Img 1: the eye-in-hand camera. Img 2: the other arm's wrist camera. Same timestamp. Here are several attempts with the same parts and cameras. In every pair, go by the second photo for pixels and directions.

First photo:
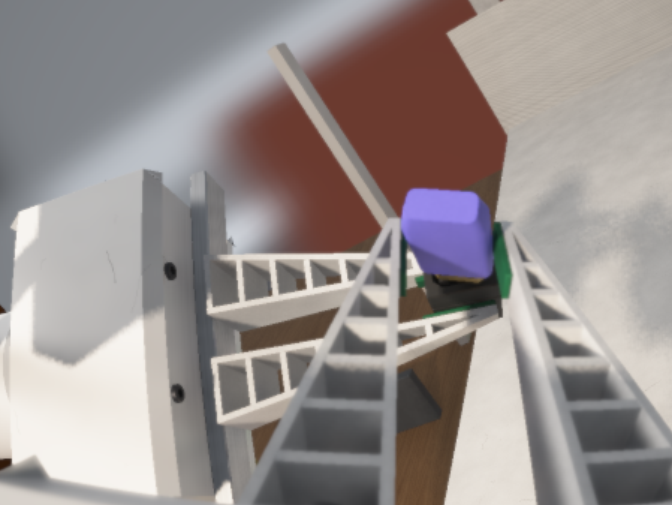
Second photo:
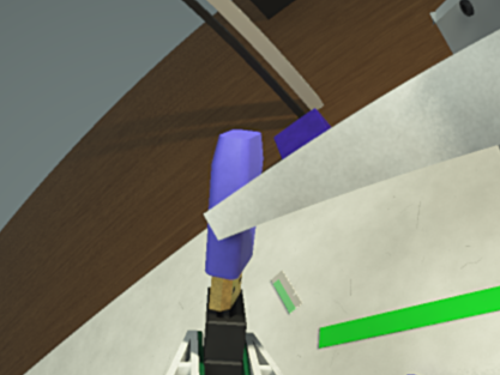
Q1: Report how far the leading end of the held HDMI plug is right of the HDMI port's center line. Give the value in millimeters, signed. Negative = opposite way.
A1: 0

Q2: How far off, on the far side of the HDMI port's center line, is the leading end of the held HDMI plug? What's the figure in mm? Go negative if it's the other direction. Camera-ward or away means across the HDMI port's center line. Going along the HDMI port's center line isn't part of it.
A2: 0
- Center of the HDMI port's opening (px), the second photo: [226, 303]

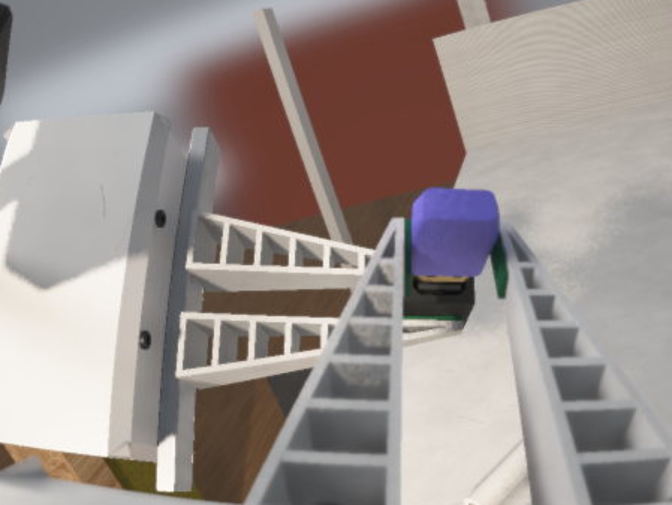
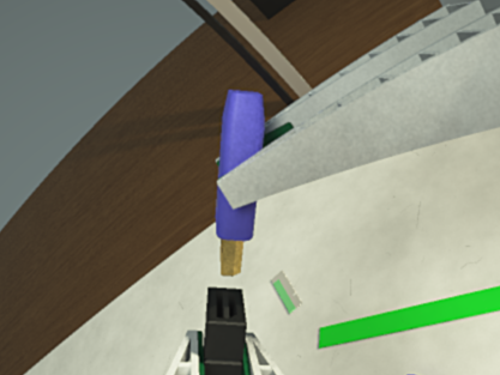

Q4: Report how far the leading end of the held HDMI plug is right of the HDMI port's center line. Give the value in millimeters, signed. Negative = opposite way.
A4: 0

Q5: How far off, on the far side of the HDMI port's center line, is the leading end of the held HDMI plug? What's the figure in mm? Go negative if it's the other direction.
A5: 0
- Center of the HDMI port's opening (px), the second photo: [226, 303]

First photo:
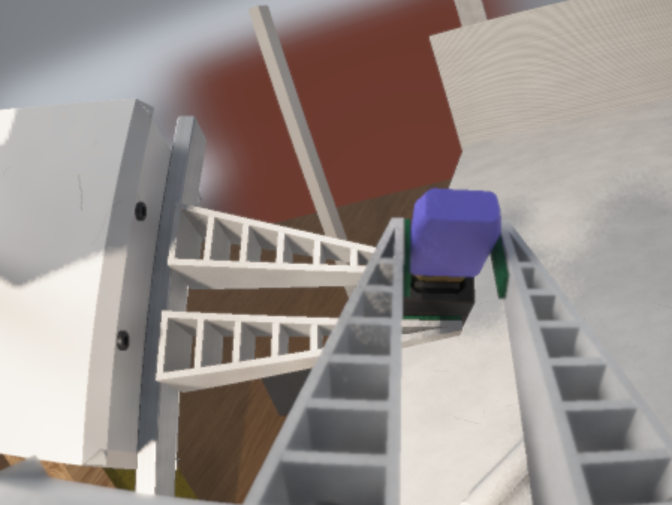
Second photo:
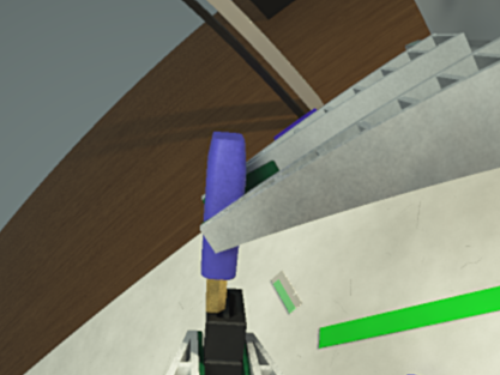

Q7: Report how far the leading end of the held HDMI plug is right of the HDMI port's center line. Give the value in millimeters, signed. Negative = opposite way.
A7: -3

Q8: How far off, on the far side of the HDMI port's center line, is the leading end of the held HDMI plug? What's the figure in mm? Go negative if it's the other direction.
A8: 1
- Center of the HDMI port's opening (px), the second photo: [226, 303]

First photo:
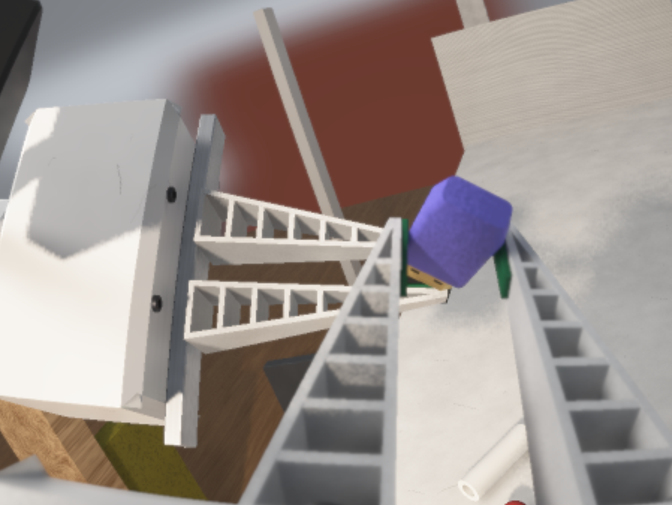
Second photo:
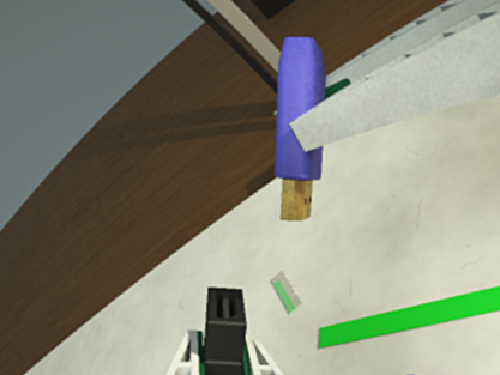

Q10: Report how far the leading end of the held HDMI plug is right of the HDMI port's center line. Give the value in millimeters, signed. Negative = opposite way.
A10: 14
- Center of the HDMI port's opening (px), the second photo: [226, 303]

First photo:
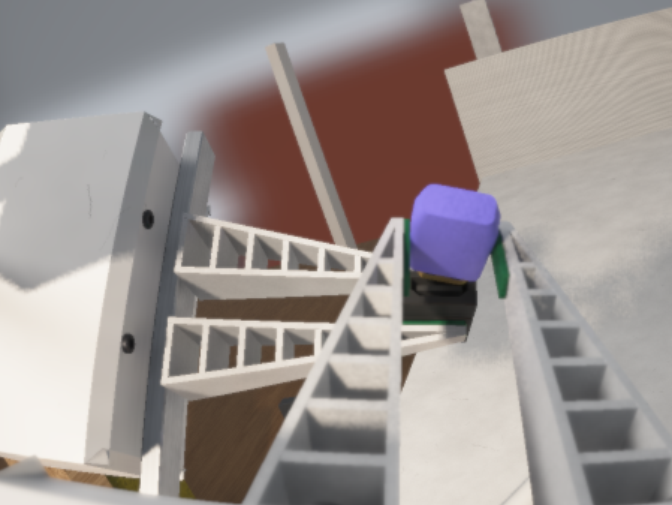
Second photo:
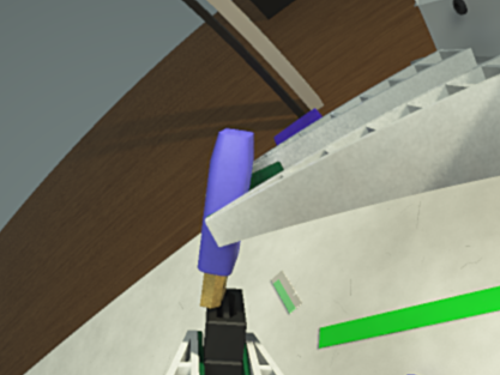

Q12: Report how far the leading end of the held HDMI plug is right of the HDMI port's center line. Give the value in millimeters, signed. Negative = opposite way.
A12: -3

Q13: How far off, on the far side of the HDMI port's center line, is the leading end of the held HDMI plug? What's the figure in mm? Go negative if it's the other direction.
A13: 1
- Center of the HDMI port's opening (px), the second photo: [226, 303]

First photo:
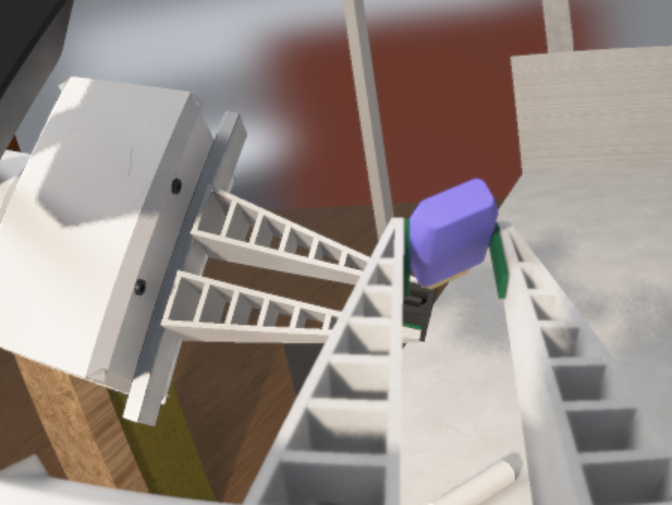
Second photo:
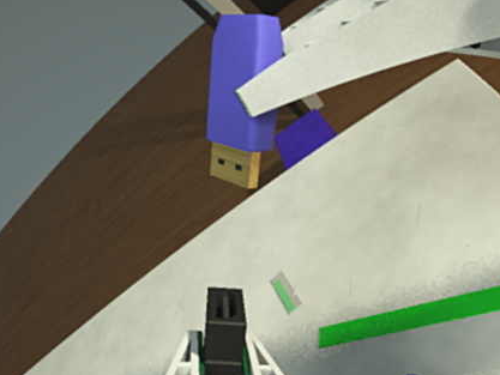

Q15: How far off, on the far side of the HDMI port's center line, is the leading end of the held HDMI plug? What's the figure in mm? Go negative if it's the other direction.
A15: 11
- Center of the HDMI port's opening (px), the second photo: [226, 303]
